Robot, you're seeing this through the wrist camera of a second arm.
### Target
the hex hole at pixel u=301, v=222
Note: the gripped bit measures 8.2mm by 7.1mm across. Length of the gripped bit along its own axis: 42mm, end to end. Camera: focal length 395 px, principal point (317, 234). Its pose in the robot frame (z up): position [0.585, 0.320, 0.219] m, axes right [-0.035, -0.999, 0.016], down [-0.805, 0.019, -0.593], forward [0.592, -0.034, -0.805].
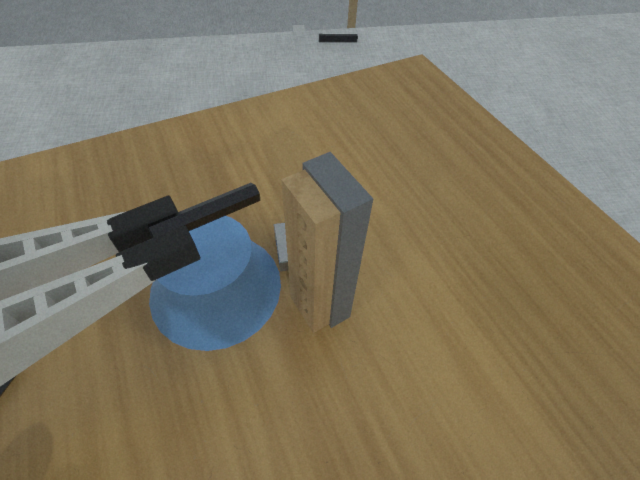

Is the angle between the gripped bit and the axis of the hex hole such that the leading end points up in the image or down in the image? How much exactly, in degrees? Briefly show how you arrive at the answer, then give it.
Leading end at (256, 191)
30 mm back along its center line: (182, 222)
If it were straight, that would be at (182, 222)
The difference has a component of 0.0 px up in the image
At about 2.77 px/mm, that's 0.0 / 2.77 = 0.0 mm
Its rear end leans asin(0.0 / 30) = 0° that way
=> 0°

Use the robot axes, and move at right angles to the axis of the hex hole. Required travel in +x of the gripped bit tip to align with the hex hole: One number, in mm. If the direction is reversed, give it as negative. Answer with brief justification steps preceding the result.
Move down in the image ≈ 18.3 mm, along [-0.69, -0.39, -0.61]
Move away from the camera ≈ -0.9 mm, along [0.54, 0.30, -0.79]
x: 18.3 × -0.69 + -0.9 × 0.54 = -13.1 mm
=> -13.1

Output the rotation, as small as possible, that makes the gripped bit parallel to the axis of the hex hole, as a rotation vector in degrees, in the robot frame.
[0, 0, 0]

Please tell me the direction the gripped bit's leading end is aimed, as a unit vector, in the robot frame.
[0.49, -0.87, 0.00]

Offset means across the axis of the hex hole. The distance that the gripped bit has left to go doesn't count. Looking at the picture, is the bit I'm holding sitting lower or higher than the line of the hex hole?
higher

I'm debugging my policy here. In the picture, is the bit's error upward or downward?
Upward

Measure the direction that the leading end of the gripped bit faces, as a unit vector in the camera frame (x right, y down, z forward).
[0.85, -0.41, 0.32]

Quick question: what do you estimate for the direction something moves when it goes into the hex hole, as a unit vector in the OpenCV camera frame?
[0.85, -0.41, 0.32]

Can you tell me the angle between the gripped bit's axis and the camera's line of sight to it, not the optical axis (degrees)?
77°

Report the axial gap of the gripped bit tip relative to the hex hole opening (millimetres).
11.4 mm

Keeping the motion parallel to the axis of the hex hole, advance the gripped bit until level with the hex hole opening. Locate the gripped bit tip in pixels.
(282, 180)

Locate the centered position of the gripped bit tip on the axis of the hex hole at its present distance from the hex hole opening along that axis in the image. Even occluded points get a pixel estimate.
(276, 233)

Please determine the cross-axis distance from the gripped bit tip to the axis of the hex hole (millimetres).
18.4 mm
